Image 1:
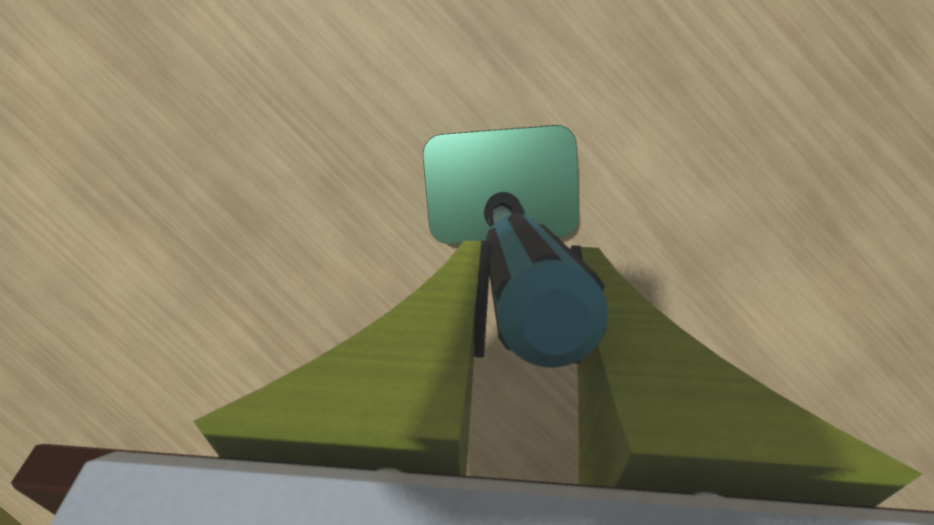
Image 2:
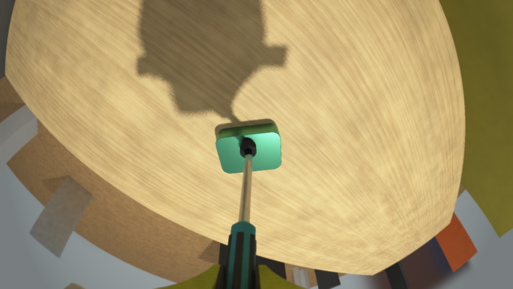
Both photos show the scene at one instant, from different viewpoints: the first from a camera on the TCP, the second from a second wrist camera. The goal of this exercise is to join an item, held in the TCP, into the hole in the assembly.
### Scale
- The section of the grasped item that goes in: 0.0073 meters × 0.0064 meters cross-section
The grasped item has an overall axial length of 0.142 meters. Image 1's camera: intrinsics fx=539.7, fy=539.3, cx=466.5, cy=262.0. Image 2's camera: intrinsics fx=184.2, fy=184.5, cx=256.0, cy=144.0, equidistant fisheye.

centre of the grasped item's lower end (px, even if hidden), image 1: (501, 214)
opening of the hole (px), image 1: (503, 212)
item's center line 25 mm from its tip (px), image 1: (505, 221)
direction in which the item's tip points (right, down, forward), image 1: [0.01, -0.19, 0.98]
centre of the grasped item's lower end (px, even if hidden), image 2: (249, 157)
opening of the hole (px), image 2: (248, 152)
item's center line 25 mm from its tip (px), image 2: (247, 175)
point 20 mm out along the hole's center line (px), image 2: (248, 165)
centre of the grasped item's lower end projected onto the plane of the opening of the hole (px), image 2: (248, 152)
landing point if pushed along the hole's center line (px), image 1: (501, 212)
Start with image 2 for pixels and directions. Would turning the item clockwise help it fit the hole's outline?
No.
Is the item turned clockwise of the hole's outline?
Yes.
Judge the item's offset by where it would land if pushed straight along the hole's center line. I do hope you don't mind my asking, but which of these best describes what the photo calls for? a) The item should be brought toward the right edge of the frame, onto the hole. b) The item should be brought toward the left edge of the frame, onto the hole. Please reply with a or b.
b
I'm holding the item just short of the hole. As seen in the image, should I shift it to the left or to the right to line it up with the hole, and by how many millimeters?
To the left, 0.8 mm
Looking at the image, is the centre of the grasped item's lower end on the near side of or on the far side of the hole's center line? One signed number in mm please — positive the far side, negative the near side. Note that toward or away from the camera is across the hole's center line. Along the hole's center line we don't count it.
0.1
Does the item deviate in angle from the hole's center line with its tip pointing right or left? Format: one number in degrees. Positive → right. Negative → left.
3.0
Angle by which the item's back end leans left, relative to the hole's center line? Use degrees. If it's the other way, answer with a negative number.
3.0
